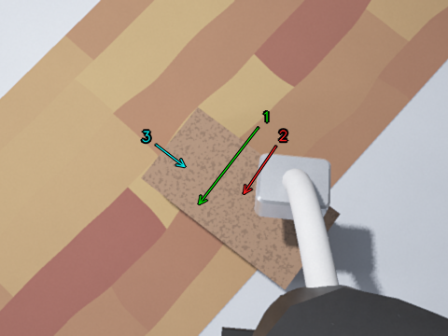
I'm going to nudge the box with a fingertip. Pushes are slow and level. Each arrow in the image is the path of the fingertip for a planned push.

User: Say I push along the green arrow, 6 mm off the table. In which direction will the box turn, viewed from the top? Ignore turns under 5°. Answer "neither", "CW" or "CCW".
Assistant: CCW
